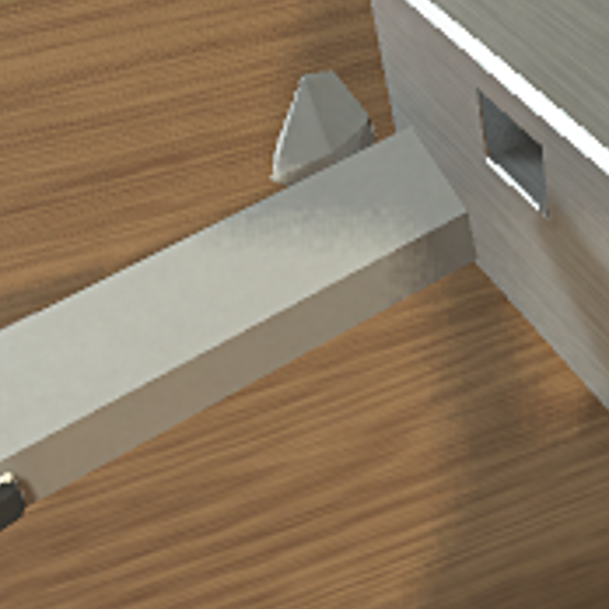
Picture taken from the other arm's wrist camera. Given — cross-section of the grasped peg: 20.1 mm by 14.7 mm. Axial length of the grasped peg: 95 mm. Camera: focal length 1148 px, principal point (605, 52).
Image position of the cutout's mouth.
(512, 153)

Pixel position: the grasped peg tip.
(444, 192)

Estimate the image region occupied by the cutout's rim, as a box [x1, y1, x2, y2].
[477, 89, 548, 218]

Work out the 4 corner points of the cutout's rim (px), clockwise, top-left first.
(477, 89), (540, 146), (548, 218), (487, 159)

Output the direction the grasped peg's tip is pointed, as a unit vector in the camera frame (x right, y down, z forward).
[0.84, -0.43, 0.33]

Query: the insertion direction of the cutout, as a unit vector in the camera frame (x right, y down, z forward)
[0.82, -0.35, 0.46]

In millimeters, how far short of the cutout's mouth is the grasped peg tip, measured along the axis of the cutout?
15 mm

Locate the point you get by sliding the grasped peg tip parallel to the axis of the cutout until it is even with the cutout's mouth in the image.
(518, 158)

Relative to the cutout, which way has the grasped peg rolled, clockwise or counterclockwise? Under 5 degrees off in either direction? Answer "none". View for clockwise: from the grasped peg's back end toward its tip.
clockwise

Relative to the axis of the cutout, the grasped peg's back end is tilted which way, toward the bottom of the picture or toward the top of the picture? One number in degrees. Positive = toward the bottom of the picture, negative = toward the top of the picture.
3

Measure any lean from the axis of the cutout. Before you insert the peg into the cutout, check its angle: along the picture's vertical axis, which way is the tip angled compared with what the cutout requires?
Up

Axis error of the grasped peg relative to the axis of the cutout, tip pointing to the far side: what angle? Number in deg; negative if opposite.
-8

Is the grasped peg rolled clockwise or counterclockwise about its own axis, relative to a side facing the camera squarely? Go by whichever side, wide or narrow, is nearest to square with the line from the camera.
counterclockwise
